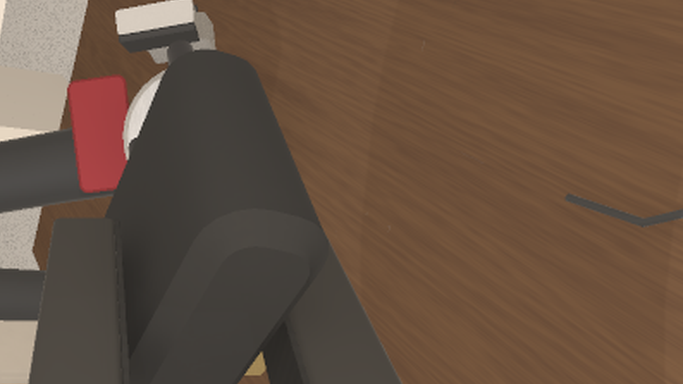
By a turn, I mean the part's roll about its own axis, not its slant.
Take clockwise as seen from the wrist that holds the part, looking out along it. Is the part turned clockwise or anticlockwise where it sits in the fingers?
clockwise
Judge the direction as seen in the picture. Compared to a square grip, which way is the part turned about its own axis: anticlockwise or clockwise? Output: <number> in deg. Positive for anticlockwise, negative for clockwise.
-16
